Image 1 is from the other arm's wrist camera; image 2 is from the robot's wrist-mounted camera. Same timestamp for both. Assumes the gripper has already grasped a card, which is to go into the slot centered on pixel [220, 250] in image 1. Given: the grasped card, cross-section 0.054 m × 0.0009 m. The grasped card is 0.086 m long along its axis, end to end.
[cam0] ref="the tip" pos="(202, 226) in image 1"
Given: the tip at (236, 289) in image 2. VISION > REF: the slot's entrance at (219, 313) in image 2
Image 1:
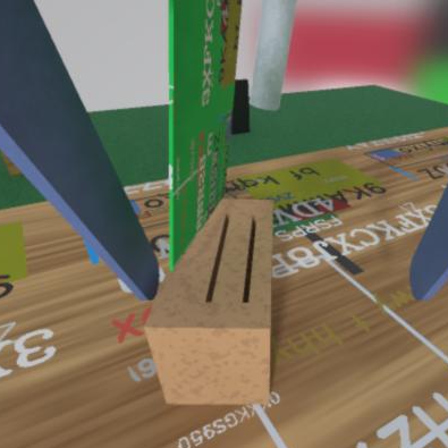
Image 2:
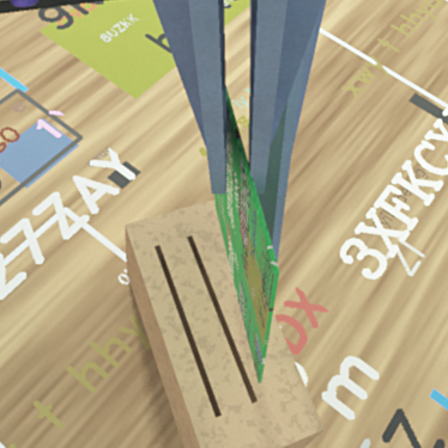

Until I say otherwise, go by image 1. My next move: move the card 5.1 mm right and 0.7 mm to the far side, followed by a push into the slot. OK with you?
No. Swing the card's tail end 9° left, pivoting on its tip. Roll it 8° counterclockwise, as seen from its tail end. Then make that move, and push it straight in.
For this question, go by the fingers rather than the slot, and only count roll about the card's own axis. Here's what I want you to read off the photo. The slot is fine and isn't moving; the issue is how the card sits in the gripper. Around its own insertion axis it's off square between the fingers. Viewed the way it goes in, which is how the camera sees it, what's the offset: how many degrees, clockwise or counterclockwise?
13 degrees counterclockwise
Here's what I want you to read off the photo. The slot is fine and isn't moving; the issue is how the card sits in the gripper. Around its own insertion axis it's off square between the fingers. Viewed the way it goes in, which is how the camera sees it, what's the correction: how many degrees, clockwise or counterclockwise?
13 degrees clockwise
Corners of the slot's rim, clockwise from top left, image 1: (226, 213), (230, 213), (211, 300), (205, 300)
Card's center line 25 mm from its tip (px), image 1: (206, 150)
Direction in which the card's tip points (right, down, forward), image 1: [-0.18, 0.79, 0.58]
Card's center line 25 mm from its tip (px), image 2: (236, 257)
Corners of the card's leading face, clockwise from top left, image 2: (216, 212), (219, 211), (260, 377), (257, 378)
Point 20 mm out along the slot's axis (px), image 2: (227, 286)
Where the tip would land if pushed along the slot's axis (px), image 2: (232, 303)
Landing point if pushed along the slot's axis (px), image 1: (205, 252)
